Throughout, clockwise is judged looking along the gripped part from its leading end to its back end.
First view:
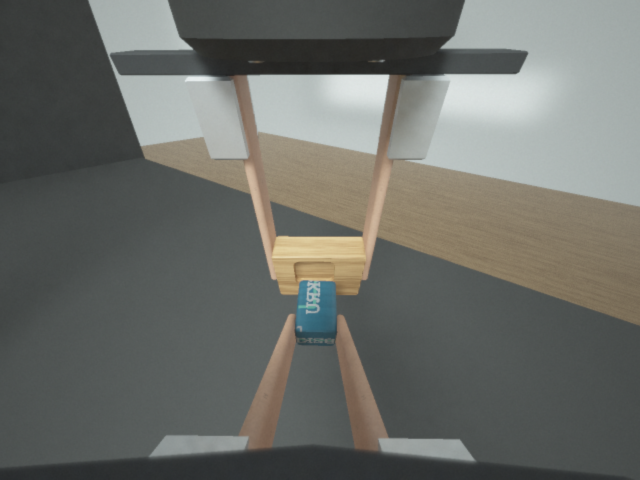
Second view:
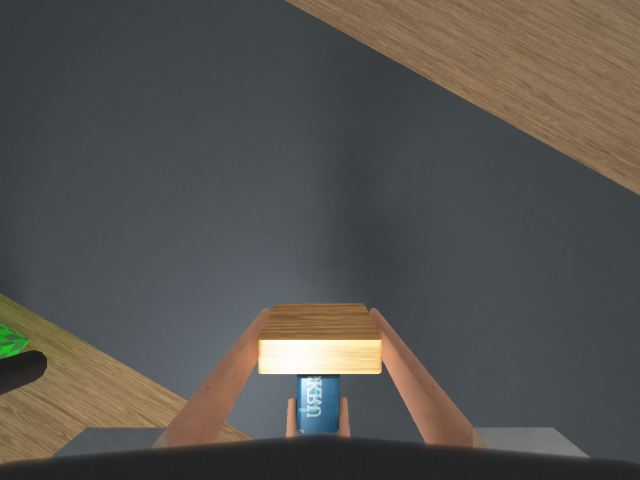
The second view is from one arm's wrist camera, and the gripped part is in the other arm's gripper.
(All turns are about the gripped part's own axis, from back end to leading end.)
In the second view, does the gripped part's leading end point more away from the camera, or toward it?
Toward
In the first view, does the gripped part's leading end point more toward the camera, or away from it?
Away
